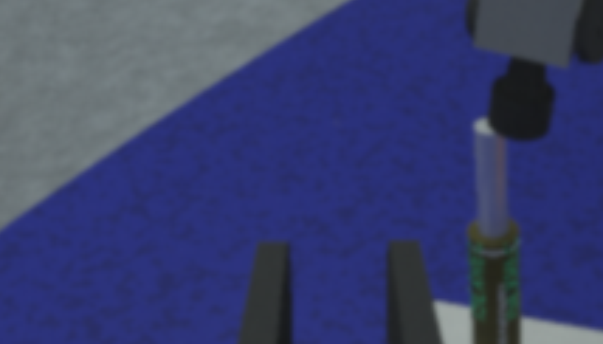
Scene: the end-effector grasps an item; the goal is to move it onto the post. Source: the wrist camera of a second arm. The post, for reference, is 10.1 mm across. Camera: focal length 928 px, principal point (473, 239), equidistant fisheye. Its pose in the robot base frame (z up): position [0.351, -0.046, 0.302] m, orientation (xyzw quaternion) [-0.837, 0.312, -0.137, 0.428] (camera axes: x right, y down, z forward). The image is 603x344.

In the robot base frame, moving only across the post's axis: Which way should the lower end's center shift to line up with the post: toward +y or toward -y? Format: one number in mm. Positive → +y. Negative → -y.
10

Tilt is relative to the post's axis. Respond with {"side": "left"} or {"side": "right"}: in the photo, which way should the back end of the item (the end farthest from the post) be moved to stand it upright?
{"side": "left"}

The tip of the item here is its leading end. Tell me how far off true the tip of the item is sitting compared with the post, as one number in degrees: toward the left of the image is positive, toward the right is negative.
8°

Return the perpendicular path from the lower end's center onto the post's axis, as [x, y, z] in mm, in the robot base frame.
[-3.1, 9.7, 0.0]

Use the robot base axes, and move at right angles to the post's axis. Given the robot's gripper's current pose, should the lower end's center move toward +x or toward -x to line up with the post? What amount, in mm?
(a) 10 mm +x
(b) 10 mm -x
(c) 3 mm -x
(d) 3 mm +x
c

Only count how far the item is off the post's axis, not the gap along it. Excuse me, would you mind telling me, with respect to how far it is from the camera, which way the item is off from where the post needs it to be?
Too near the camera

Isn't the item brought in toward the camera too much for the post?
Yes

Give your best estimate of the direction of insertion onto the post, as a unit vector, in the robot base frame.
[0.00, 0.00, -1.00]
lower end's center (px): (518, 125)
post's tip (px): (490, 125)
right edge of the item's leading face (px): (549, 128)
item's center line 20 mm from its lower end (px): (526, 67)
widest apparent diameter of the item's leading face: 64 px
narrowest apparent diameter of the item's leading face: 32 px
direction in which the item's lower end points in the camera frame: [-0.10, 0.79, 0.61]
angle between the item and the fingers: 59 deg
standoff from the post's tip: 3 mm
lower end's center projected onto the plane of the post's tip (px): (518, 133)
